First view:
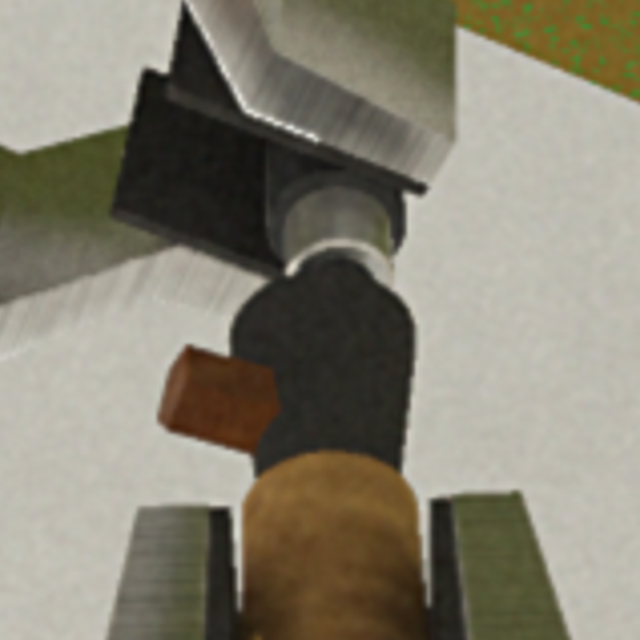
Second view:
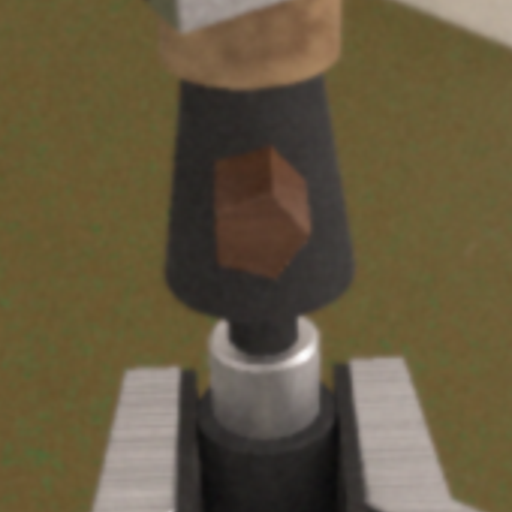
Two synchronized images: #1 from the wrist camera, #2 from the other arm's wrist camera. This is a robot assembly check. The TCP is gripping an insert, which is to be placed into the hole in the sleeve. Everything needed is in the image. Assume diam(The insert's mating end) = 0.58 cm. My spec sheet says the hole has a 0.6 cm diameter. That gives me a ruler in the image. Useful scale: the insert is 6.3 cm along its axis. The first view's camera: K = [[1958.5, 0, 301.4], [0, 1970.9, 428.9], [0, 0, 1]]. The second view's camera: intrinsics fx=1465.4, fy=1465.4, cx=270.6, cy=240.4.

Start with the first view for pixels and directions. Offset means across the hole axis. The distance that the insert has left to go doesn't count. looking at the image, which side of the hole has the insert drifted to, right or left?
left

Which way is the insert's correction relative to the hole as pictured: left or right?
Right

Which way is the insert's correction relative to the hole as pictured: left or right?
Right

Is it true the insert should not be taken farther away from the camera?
No
